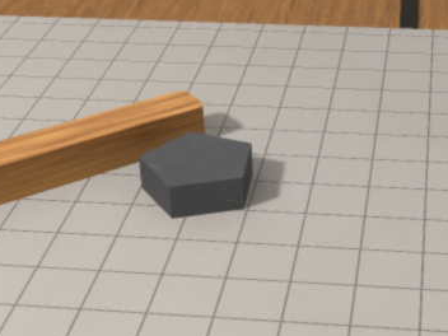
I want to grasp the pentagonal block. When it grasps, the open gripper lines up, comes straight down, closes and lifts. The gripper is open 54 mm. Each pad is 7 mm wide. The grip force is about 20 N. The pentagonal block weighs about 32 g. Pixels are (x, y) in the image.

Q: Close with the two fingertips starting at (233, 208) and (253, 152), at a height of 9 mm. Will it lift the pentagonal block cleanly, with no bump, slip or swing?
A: Yes
